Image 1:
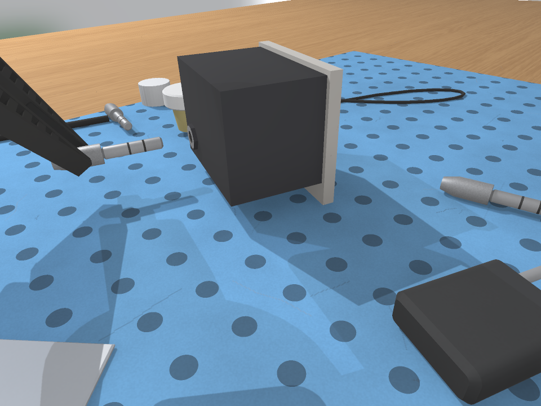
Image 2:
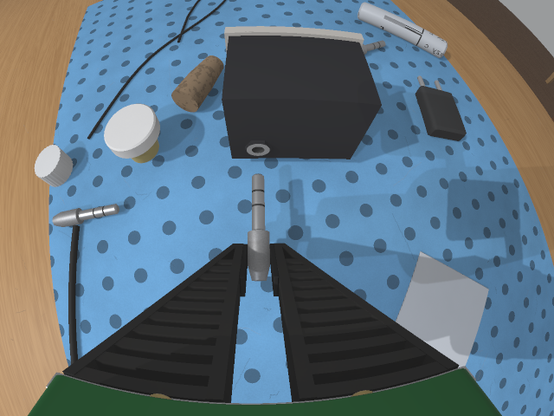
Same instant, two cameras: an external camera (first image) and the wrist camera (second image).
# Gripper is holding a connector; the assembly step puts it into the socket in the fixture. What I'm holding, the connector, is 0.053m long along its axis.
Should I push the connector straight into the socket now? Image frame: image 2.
Yes. It's lined up and straight, so slide it straight in.
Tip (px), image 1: (162, 142)
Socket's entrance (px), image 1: (190, 137)
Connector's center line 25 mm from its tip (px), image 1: (112, 151)
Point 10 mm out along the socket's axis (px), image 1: (172, 140)
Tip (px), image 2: (257, 175)
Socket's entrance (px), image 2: (258, 150)
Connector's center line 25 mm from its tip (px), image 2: (258, 222)
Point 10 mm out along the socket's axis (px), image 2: (258, 166)
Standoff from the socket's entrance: 15.2 mm
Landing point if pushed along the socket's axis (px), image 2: (257, 150)
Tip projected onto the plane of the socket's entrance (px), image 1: (190, 136)
